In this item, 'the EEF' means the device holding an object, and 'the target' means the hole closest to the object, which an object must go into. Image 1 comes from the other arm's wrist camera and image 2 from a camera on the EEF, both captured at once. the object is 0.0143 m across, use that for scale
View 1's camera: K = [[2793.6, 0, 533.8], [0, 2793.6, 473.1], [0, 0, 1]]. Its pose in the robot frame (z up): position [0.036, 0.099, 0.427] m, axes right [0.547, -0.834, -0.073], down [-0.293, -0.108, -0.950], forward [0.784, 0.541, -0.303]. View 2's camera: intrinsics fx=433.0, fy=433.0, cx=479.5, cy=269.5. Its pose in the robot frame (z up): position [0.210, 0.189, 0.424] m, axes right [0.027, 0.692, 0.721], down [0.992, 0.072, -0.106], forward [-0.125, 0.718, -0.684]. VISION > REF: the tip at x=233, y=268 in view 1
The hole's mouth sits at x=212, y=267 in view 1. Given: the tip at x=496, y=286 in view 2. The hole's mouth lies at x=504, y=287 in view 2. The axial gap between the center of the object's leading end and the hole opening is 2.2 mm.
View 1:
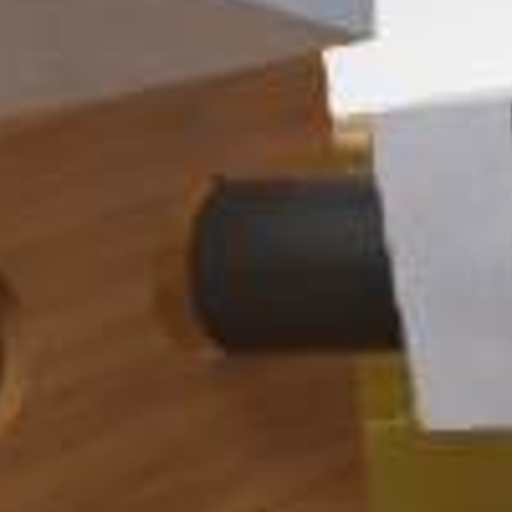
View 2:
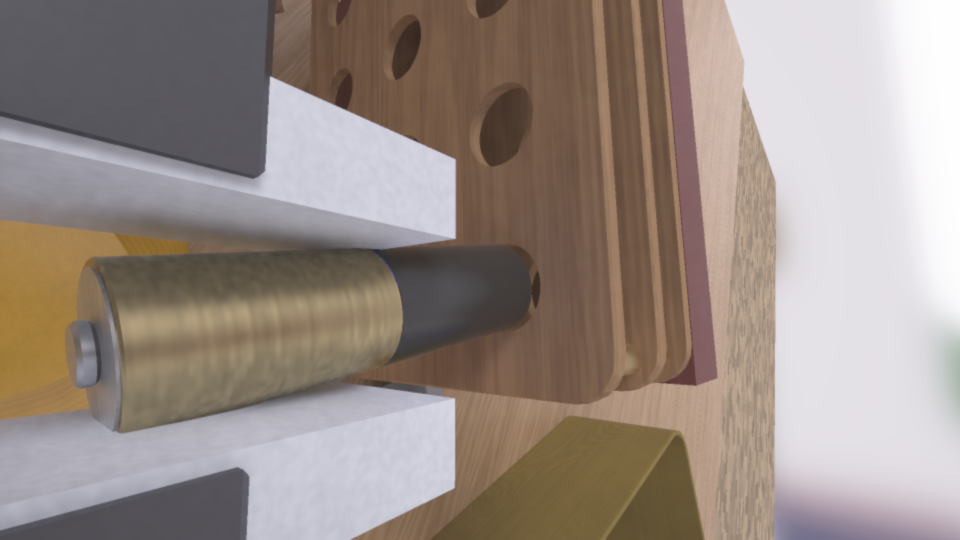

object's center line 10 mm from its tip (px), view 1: x=341, y=264
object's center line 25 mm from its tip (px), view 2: x=370, y=307
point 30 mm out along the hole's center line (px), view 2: x=339, y=276
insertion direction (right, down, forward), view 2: [0.69, 0.07, 0.72]
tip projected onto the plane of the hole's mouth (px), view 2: x=504, y=287
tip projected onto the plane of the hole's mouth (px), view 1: x=211, y=266
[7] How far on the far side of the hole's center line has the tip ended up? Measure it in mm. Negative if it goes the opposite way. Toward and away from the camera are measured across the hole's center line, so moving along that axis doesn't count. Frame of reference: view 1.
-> 0
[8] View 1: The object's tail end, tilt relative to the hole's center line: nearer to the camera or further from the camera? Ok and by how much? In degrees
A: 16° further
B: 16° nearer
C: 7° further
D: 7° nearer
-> C
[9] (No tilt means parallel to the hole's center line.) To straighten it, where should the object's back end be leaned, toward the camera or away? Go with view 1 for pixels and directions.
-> It should be leaned toward the camera.
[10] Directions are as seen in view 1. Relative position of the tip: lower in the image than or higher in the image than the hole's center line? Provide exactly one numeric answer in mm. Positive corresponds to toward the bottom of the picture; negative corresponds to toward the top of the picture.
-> 0
